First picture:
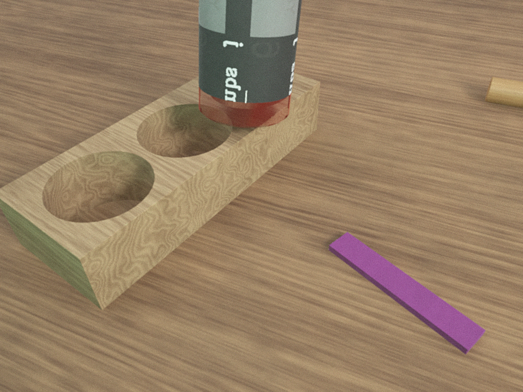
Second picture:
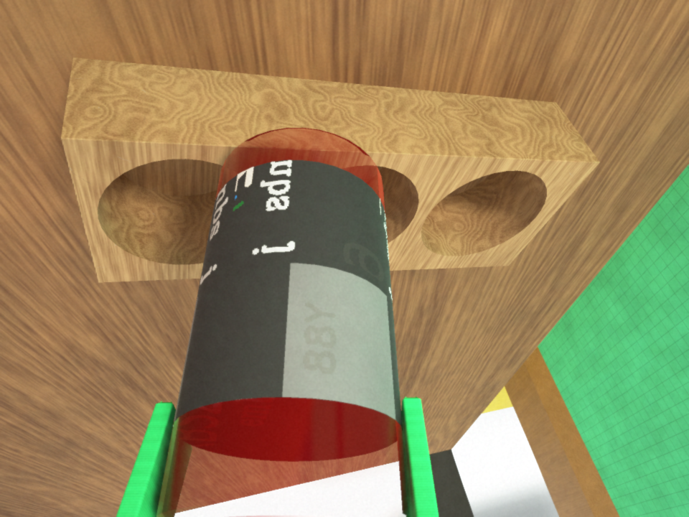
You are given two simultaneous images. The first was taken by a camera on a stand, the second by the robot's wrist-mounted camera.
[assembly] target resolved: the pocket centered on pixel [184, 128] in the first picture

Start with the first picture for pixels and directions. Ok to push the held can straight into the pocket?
Not yet. Tilt the held can's back end 7° left and 10° towards the camera, pivoting on its leading end. Move the held can 40.3 mm left. Then slide it straight in.
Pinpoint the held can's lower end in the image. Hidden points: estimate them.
[243, 110]
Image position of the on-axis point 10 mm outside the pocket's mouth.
[182, 115]
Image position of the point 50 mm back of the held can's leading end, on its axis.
[248, 33]
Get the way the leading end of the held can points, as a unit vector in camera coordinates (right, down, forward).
[-0.07, 0.85, 0.52]
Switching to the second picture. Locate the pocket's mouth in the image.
[350, 218]
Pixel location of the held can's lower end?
[302, 188]
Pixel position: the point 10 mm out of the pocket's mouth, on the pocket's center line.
[355, 235]
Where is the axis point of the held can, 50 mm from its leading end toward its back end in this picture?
[296, 305]
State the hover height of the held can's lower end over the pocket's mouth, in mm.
9.4 mm
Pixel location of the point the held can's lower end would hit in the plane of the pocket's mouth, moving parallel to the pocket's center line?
[297, 170]
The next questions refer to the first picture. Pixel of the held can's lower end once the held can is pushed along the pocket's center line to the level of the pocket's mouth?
[244, 122]
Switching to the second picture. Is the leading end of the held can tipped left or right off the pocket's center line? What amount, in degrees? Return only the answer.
right, 12°
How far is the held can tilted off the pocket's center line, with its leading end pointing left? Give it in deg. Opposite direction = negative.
-12
